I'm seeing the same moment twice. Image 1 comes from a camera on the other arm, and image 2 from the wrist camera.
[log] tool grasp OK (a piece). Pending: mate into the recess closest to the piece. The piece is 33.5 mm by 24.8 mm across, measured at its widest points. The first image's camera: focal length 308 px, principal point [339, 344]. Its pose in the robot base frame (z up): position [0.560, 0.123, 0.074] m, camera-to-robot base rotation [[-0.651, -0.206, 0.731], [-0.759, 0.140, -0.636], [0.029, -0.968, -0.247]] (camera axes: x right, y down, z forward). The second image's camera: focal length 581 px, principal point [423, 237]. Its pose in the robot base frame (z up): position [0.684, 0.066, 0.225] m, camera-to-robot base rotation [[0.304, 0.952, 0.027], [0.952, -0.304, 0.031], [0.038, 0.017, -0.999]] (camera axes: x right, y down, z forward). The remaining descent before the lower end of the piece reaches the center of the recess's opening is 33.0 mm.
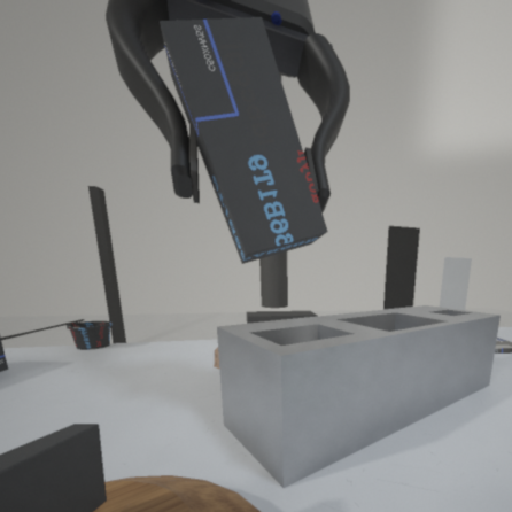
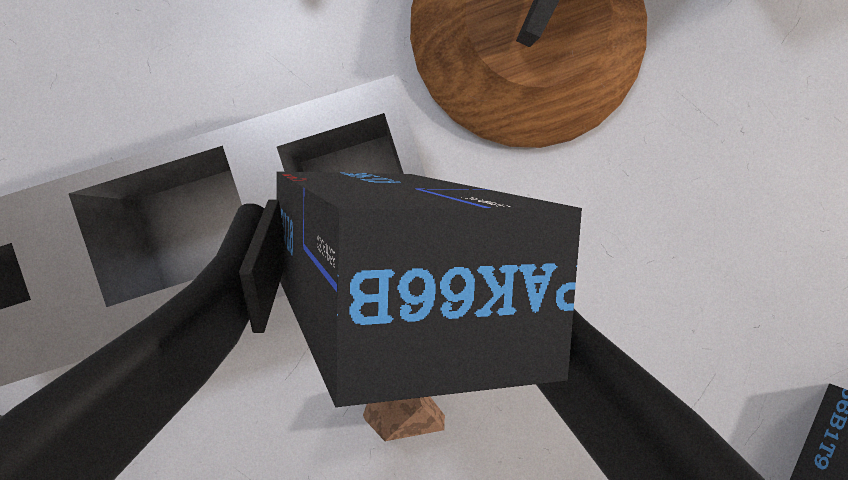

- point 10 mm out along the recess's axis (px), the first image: [302, 308]
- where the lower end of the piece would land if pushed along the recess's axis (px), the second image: [356, 223]
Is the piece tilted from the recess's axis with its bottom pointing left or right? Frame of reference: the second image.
left
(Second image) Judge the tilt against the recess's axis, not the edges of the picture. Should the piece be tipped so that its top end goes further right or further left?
left
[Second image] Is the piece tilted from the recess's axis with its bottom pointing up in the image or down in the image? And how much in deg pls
up, 9 deg
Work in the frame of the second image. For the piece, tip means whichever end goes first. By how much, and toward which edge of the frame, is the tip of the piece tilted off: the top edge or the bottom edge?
9° toward the top edge
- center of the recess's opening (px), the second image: [343, 170]
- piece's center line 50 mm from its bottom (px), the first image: [238, 119]
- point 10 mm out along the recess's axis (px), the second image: [340, 166]
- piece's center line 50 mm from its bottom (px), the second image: [407, 264]
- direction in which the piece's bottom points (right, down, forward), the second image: [-0.33, -0.16, 0.93]
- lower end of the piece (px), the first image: [282, 248]
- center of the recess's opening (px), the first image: [302, 333]
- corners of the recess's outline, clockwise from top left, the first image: [248, 332], [317, 324], [355, 333], [281, 345]
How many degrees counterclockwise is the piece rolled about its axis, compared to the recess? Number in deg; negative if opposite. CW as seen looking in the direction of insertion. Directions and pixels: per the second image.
-18
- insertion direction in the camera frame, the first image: [-0.03, 0.97, 0.25]
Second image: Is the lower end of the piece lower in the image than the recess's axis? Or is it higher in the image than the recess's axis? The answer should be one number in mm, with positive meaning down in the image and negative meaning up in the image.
16.4
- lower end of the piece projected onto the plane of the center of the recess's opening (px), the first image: [284, 326]
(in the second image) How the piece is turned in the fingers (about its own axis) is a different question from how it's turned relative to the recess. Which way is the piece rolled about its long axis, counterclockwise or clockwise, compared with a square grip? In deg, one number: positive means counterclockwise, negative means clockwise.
-2
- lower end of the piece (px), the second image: [345, 222]
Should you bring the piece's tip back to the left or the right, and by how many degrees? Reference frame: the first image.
The left, 19°
